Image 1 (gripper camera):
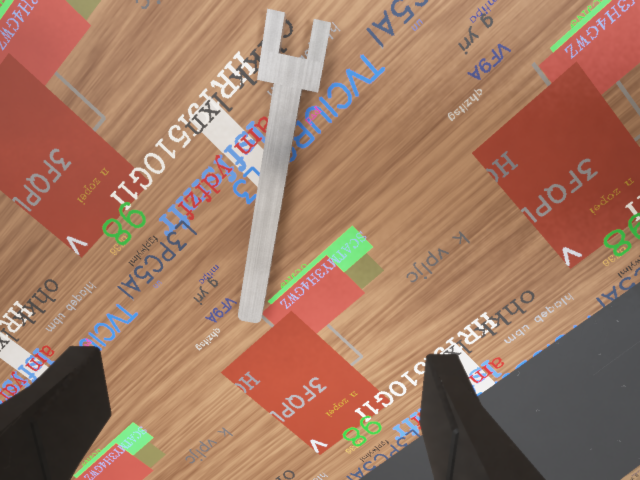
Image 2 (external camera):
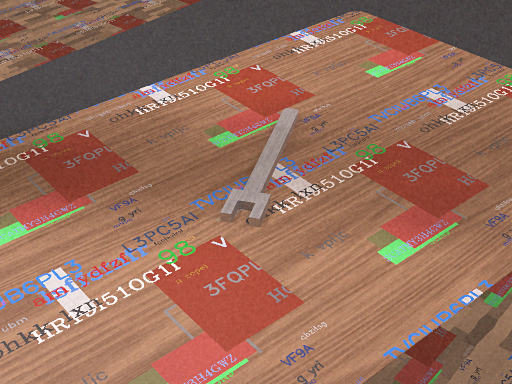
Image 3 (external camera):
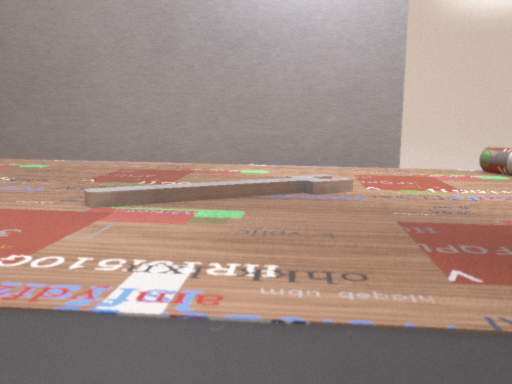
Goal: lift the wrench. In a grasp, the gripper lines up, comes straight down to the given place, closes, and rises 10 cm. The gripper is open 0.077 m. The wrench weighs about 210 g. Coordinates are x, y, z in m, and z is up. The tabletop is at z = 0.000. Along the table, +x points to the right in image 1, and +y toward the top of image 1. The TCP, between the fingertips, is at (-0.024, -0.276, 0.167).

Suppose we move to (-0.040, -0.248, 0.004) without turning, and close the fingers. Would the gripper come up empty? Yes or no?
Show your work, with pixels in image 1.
Open fingertips: (206, 161) and (340, 163)
Their height above the table: 0.004 m
Way in: clear.
The fingers overlap it by 0.005 m from their tips.
Width at the pads: 0.017 m
Once gripped, the pads press on it head-on.
Weight: about 210 g
Center of mass: (274, 170), 0.005 m horizontally from the middle of where it's gripped
The pads can hold that.
Answer: No

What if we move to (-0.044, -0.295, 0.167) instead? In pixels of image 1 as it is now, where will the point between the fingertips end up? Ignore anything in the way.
(190, 447)

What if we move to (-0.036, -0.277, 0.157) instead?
(225, 362)
